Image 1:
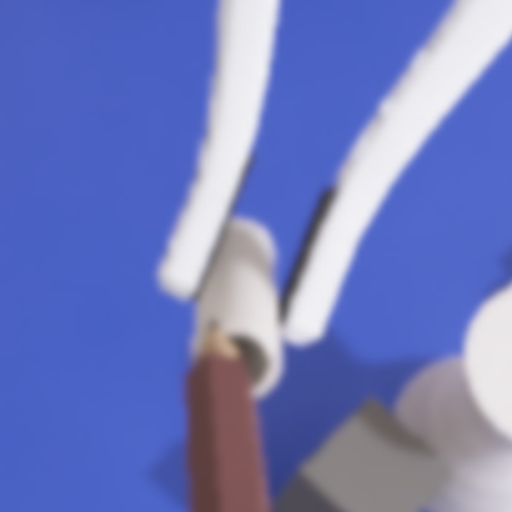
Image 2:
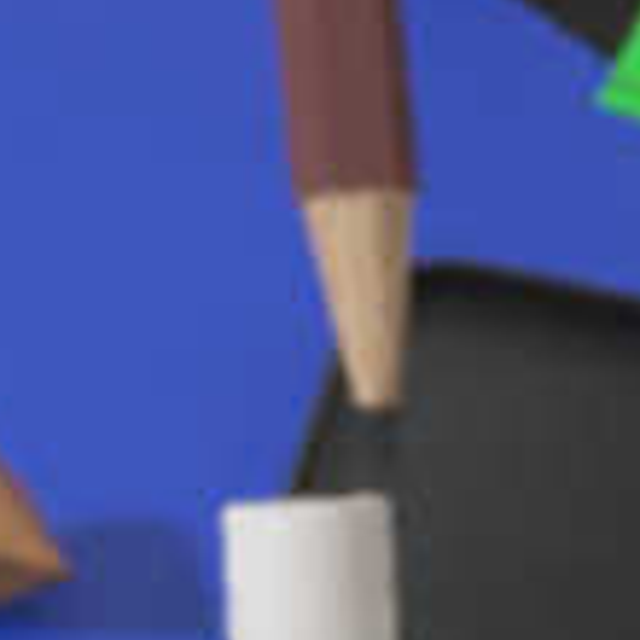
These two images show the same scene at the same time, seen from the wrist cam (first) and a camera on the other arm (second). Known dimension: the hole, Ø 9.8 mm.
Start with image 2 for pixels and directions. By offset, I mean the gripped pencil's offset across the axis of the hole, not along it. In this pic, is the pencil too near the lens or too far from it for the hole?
Too near

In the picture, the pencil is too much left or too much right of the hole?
Too much right

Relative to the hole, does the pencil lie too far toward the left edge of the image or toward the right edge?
It lies too far toward the right edge.

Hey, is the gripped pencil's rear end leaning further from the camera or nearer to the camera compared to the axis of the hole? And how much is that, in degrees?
nearer, 1°
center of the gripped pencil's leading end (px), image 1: [213, 322]
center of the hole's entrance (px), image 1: [236, 364]
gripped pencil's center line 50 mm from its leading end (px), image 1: [228, 498]
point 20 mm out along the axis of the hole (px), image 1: [236, 428]
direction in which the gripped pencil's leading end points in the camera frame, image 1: [-0.04, -0.56, 0.83]
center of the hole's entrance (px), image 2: [306, 502]
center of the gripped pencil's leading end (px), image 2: [383, 473]
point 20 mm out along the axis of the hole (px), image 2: [292, 235]
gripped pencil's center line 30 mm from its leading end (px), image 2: [344, 60]
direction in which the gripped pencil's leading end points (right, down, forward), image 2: [0.09, 0.99, 0.06]
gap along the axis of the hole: 1.9 mm
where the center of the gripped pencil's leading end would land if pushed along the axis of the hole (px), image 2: [385, 499]
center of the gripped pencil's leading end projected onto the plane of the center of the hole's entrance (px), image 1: [213, 317]

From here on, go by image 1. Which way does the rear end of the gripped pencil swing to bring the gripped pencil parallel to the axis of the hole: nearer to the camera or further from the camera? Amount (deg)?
0°

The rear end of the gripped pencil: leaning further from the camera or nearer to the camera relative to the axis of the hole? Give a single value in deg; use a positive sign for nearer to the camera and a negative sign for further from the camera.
0

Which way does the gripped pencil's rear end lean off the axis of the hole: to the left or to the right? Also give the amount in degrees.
right, 3°

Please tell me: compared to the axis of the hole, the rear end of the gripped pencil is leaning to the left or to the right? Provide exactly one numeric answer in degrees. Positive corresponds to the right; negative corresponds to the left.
3
